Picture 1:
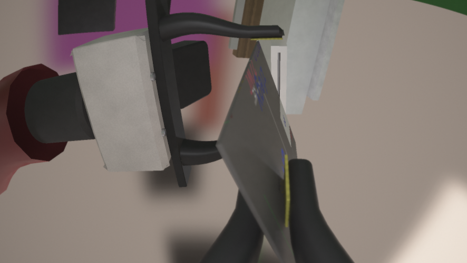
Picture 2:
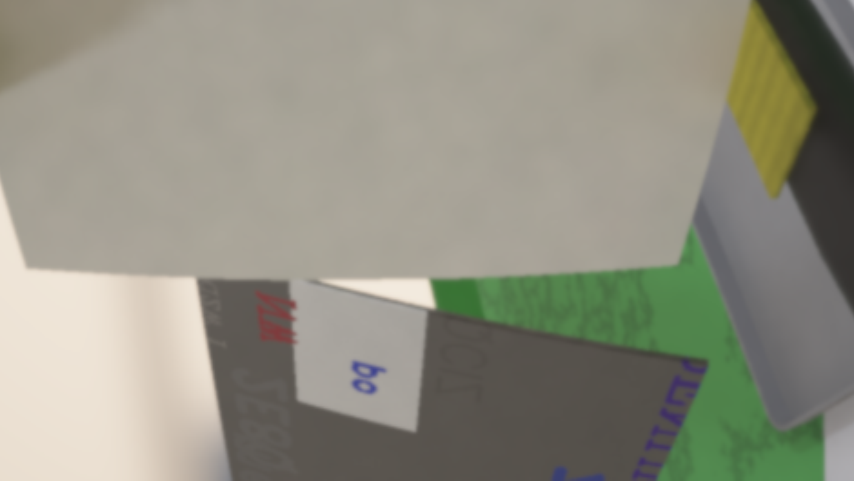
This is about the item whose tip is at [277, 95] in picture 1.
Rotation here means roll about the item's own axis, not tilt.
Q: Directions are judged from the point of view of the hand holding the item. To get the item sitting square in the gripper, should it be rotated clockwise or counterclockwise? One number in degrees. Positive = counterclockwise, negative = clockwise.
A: -19.1

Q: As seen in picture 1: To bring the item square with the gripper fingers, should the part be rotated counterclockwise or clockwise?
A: Clockwise

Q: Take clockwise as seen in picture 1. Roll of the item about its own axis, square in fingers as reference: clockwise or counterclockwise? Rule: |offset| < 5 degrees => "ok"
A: Counterclockwise
